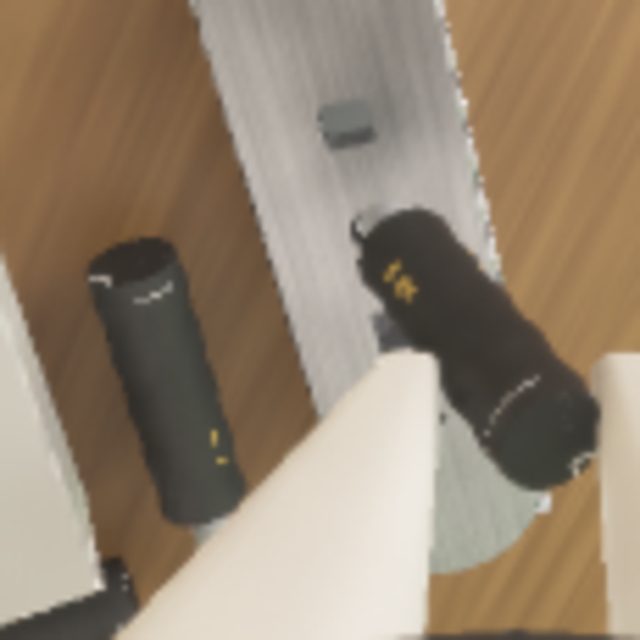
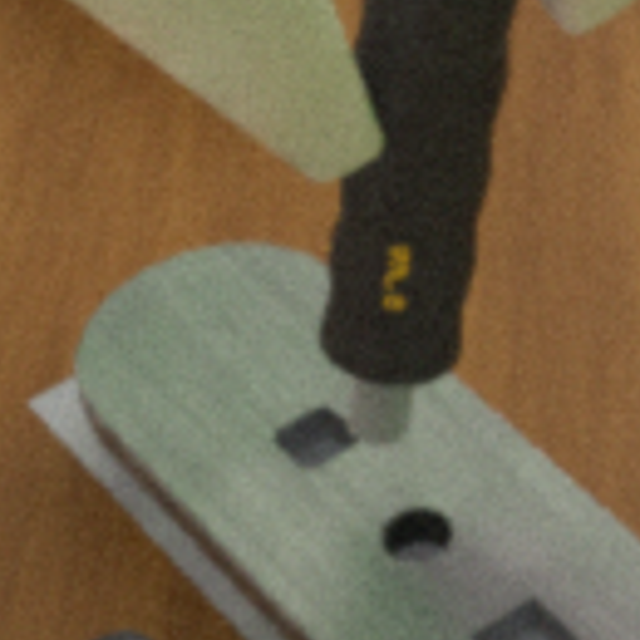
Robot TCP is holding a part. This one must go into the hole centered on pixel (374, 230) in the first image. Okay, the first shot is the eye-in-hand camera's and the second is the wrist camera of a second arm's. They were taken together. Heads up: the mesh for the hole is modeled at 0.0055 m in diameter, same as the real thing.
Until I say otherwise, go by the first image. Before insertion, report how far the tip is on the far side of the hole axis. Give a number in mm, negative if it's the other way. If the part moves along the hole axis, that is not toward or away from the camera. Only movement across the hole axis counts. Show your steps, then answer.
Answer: The first image: tip at (379, 219), hole at (374, 230)
The second image: tip at (377, 426), hole at (416, 534)
Let g be the gap along the axis, d the offset away from the first image's camera, and s the offset to the right in the first image
s ≈ 0.9 mm
In the first image it looks -1.1 mm out along the axis: 0.5 g + 0.86 d = -1.1
In the second image it looks 9.3 mm out along the axis: 0.67 g - 0.66 d + 0.34 s = 9.3
Solving: g = 7.7 mm, d = -5.8 mm
Answer: -5.8

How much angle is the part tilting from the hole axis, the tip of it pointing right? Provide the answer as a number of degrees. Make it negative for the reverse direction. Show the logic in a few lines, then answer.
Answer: Tip at (379, 219)
30 mm back along its center line: (484, 353)
If it were straight, that would be at (411, 368)
The difference has a component of 74.6 px right
At about 10.14 px/mm, that's 74.6 / 10.14 = 7.4 mm
Its back end leans asin(7.4 / 30) = 14° that way, so its tip points left
Answer: -14
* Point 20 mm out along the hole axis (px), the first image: (392, 319)
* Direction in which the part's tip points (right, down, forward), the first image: [-0.42, -0.39, 0.82]
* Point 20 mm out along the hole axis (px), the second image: (390, 361)
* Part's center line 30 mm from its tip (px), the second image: (423, 108)
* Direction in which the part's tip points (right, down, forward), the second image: [-0.06, 0.68, 0.73]
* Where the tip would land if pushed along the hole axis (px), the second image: (388, 490)
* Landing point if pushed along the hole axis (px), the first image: (372, 188)

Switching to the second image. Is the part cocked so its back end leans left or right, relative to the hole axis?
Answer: Right
